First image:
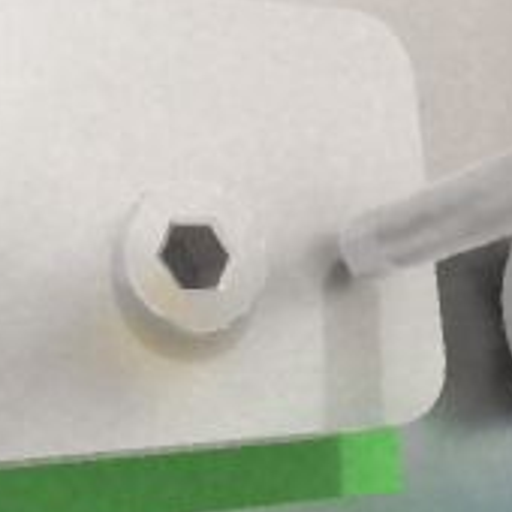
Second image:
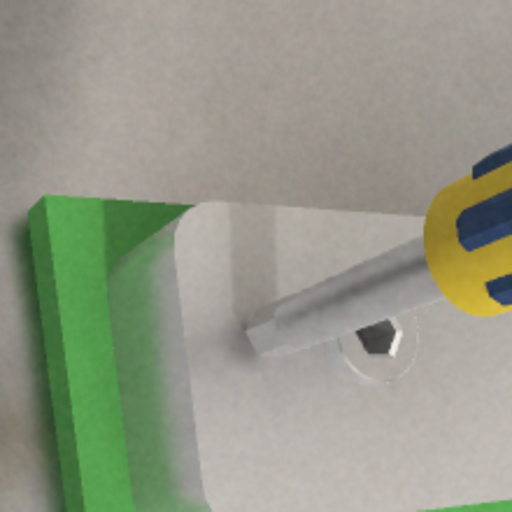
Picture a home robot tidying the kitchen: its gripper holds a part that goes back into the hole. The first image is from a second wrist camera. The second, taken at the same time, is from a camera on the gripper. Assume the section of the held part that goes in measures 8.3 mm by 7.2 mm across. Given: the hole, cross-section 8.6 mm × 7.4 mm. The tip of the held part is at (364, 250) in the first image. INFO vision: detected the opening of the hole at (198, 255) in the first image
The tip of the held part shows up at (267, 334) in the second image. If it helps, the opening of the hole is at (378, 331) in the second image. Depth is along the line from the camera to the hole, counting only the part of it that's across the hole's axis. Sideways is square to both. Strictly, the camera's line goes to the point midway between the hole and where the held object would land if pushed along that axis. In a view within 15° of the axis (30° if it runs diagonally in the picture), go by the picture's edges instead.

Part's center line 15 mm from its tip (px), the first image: (427, 225)
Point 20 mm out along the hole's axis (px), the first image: (271, 219)
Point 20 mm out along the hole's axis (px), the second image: (451, 306)
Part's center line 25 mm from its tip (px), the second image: (351, 300)
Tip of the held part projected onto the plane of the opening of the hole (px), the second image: (266, 334)
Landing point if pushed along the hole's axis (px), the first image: (364, 250)
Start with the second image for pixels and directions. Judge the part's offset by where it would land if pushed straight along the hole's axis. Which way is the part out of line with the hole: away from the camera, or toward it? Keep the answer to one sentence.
It is out of line toward the camera.
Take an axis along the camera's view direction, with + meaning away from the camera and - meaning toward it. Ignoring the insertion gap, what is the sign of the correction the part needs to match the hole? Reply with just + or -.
+
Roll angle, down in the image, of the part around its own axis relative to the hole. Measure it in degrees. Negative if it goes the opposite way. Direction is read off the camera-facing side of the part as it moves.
-6
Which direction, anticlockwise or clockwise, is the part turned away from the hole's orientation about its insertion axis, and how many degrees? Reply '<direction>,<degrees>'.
clockwise,6
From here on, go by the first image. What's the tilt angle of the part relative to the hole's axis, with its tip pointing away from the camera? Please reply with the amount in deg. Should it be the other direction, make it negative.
0
